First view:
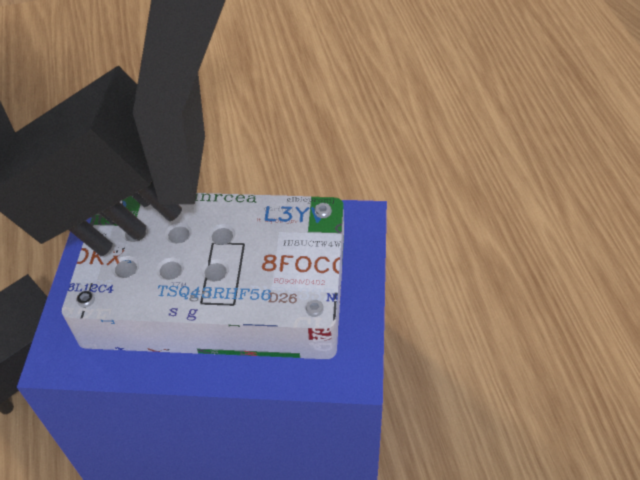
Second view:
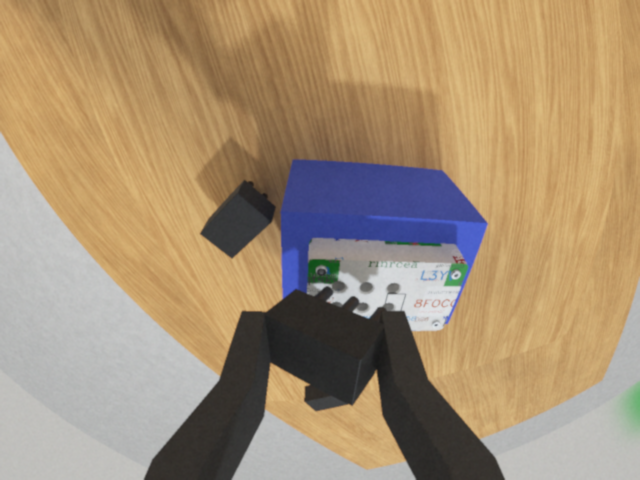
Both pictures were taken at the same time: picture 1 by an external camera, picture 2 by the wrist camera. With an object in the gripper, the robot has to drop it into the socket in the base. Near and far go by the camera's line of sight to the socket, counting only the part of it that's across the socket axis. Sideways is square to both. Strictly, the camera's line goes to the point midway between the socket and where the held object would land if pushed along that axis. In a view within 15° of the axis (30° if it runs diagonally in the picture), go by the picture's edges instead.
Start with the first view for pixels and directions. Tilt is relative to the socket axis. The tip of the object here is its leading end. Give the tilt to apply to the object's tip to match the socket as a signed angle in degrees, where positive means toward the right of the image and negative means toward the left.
-27°
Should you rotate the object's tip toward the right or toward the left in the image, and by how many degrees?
Toward the left, 27°
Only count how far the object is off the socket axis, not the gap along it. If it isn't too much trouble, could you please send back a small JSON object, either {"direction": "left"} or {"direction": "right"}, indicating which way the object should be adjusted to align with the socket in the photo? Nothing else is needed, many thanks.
{"direction": "right"}
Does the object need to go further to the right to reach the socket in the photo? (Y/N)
Y
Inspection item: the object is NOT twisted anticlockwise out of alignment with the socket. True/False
False
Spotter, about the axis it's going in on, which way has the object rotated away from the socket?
Counterclockwise
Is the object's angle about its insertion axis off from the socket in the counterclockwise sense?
Yes.
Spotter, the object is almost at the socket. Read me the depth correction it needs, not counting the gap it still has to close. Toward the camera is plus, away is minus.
+5 mm
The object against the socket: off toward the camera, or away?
away
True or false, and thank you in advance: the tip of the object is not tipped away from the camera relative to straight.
True
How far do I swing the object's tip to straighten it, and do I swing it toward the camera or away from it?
20°, away from the camera
